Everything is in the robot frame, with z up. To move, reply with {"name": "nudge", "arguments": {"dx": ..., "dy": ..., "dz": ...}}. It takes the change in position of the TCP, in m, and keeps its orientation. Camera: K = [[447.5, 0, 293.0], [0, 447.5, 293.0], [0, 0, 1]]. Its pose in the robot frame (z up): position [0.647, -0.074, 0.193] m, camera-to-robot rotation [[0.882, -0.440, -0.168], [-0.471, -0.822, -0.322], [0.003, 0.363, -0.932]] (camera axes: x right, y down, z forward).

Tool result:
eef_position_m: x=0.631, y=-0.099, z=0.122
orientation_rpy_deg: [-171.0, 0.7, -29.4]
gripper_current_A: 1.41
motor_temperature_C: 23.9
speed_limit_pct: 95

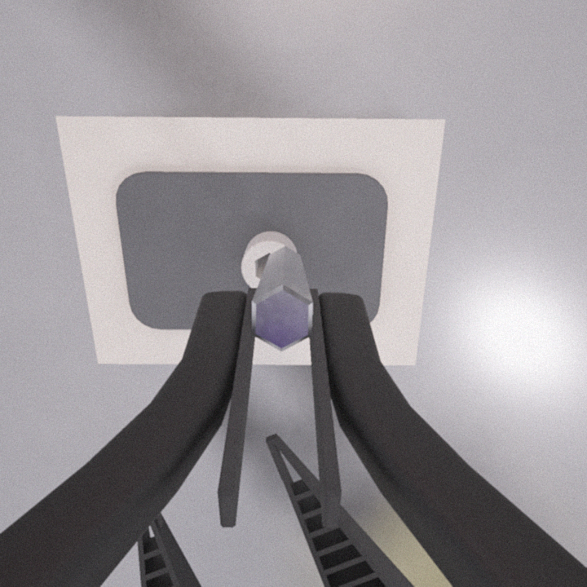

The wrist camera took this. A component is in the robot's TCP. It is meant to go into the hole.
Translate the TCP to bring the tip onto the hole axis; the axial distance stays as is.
{"name": "nudge", "arguments": {"dx": -0.007, "dy": -0.002, "dz": 0.000}}
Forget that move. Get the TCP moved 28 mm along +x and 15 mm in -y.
{"name": "nudge", "arguments": {"dx": 0.028, "dy": -0.015, "dz": 0.000}}
